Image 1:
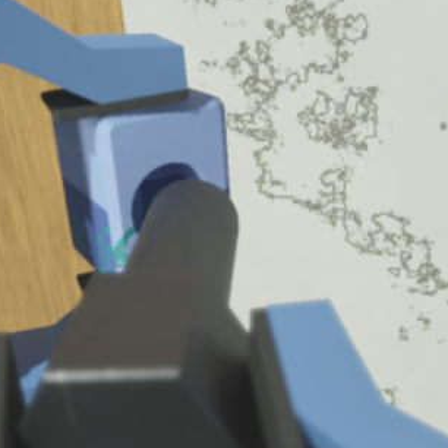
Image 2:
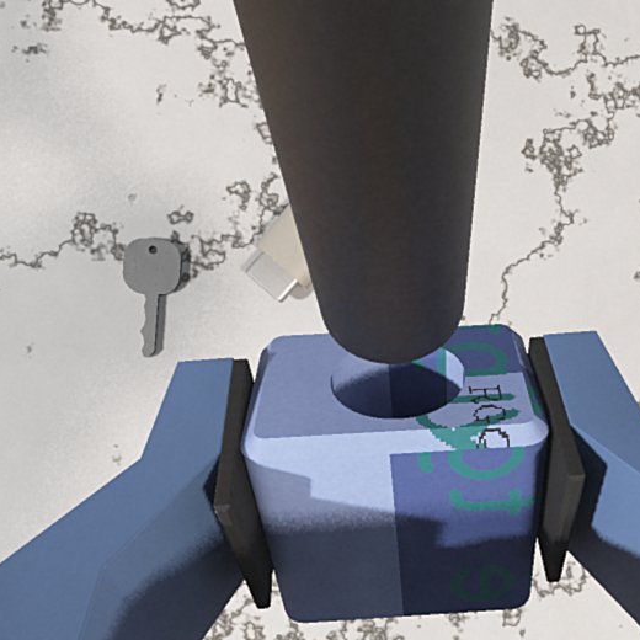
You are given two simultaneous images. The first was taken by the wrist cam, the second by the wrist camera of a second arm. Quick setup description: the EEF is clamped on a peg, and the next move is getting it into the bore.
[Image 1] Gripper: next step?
Tilt the peg's tail end 29 degrees right and 3 degrees up in the image, pivoting on its tip. Then guide it straight in.
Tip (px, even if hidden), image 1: (194, 221)
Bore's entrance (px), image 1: (173, 207)
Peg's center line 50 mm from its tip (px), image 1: (160, 342)
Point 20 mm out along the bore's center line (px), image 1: (216, 235)
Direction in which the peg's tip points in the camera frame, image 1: [0.11, -0.51, 0.85]
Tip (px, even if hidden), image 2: (393, 307)
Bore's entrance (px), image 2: (397, 376)
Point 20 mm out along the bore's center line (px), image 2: (387, 230)
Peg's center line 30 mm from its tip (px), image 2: (375, 112)
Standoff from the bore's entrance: 1.0 cm
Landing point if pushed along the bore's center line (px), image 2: (397, 376)
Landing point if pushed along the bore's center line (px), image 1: (173, 207)
